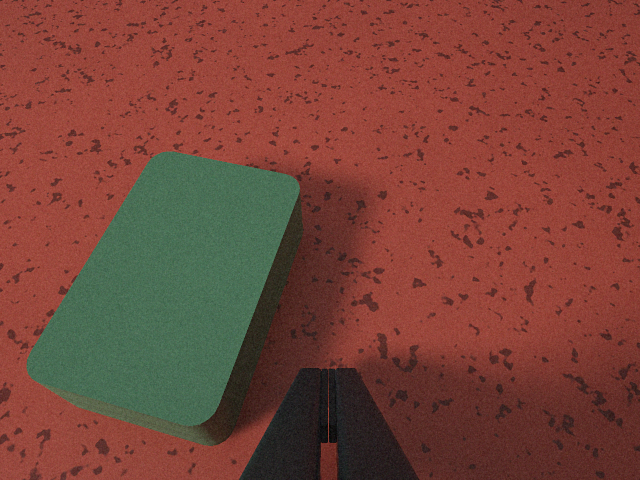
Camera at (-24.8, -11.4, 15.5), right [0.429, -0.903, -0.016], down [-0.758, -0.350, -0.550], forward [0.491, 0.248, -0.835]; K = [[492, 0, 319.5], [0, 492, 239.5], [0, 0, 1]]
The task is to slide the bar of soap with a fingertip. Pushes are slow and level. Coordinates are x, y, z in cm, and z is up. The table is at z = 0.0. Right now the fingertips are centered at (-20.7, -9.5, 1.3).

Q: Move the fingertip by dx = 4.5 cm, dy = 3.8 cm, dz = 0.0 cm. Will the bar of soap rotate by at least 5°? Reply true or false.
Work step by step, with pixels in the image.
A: The push goes from (328, 376) to (283, 218).
In the image, it goes mostly up.
The center of mass is at (187, 284).
The push's line passes right of the center of mass.
Pushing up, right of the center of mass, turns it counterclockwise.
Answer: true
